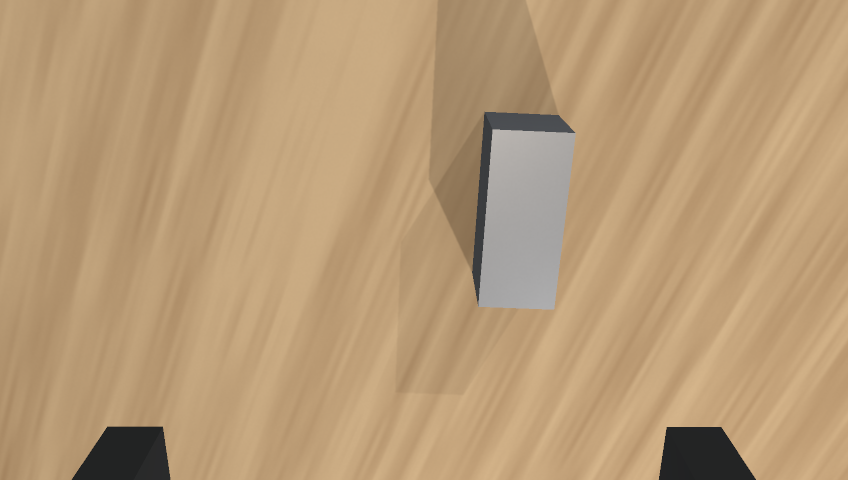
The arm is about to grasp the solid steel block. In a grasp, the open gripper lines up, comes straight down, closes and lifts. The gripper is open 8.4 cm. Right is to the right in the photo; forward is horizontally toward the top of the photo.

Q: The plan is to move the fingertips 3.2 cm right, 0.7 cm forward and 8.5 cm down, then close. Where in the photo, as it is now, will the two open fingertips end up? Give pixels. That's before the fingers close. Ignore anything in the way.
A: (379, 236) and (680, 237)

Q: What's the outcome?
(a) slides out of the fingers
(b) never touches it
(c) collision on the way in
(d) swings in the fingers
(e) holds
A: b

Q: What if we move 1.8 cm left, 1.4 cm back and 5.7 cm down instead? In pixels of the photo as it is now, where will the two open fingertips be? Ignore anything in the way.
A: (175, 354) and (509, 354)

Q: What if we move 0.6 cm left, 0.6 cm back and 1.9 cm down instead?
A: (174, 417) and (597, 417)
